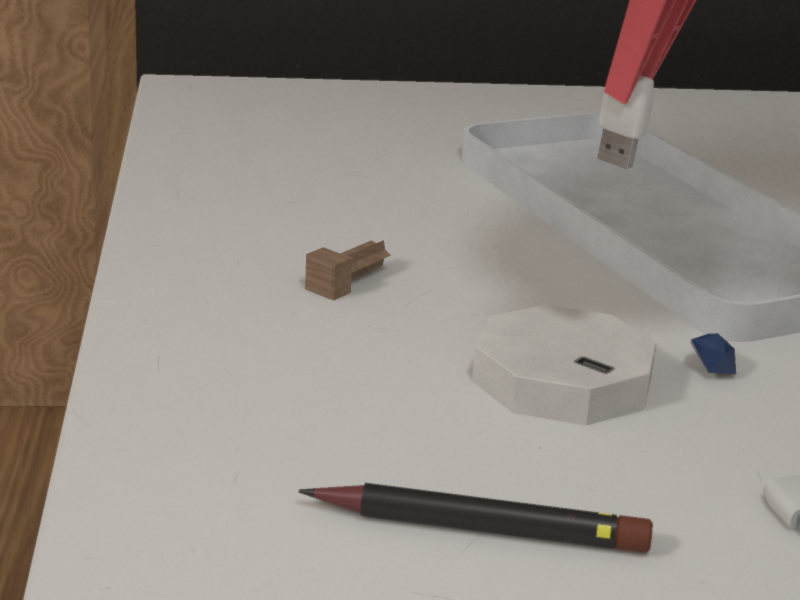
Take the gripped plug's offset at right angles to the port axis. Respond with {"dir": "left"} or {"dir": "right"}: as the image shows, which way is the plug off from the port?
{"dir": "left"}

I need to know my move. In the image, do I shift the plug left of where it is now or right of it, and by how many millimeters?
Right of it, 1.5 mm

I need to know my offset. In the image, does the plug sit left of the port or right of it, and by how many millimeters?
Left of it, 1.5 mm

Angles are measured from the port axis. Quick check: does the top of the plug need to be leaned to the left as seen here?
Yes.

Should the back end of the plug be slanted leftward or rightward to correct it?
It should be slanted leftward.
